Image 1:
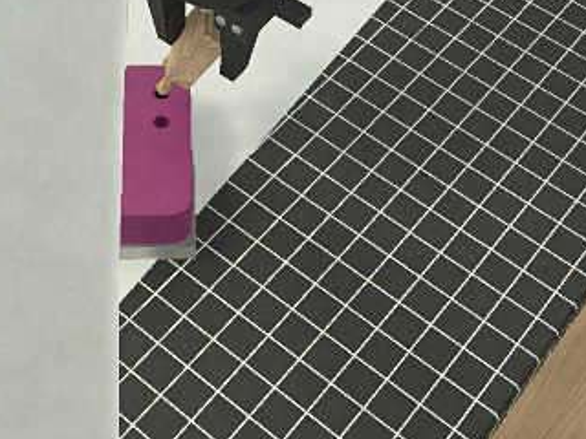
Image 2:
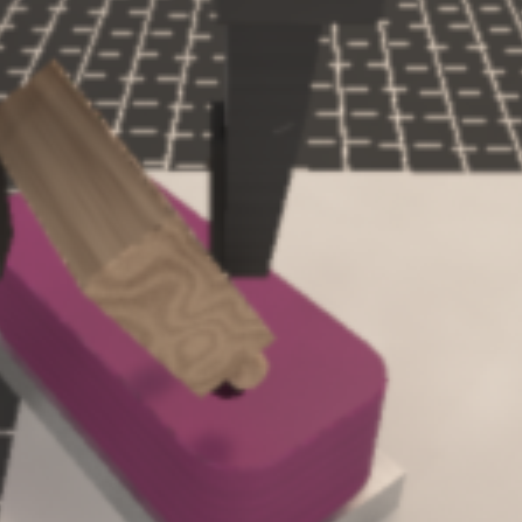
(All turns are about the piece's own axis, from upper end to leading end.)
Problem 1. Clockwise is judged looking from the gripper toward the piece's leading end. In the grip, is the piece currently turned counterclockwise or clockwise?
counterclockwise
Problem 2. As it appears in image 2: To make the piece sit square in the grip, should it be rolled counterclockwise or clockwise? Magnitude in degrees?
clockwise, 32°
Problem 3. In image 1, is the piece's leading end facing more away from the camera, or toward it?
away
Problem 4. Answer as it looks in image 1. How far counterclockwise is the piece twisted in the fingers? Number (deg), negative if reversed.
32
